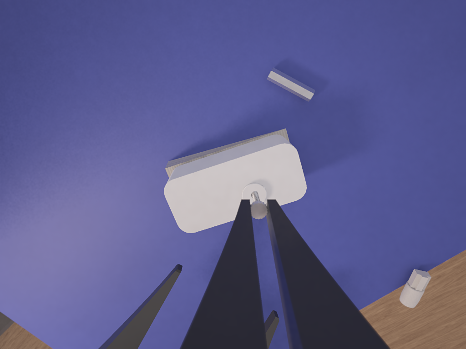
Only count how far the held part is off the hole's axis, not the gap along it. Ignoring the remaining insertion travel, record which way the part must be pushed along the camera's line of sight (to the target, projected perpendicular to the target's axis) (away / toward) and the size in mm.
Away, 12.4 mm

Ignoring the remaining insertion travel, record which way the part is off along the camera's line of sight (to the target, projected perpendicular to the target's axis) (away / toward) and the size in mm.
Toward, 12.4 mm
